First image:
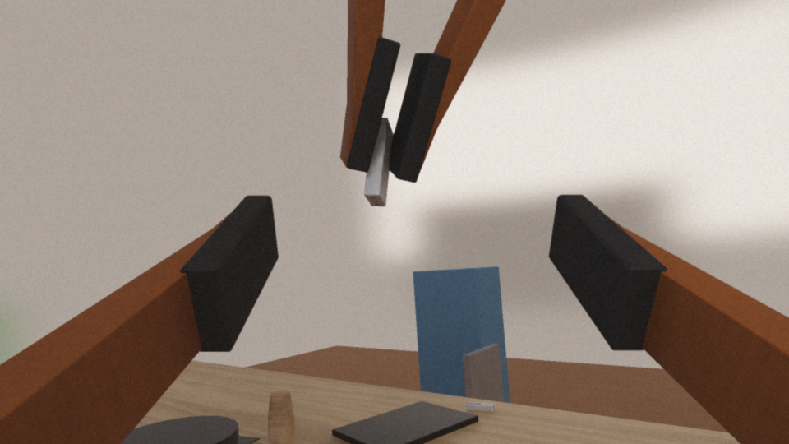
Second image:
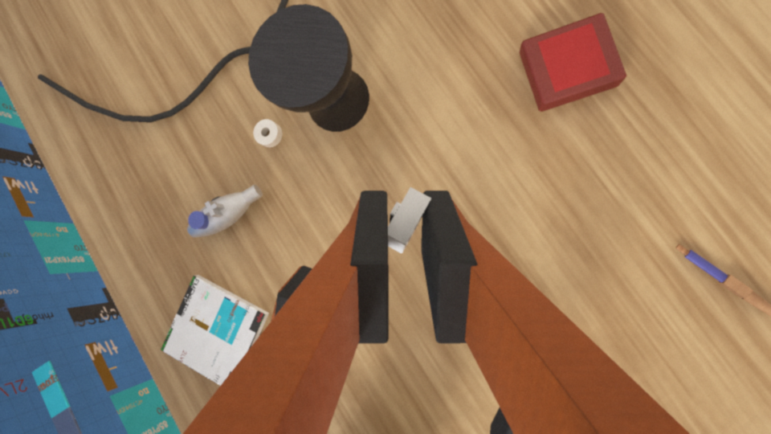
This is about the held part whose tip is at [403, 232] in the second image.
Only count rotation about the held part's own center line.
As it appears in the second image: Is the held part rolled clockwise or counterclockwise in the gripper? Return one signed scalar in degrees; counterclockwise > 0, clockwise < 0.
-29
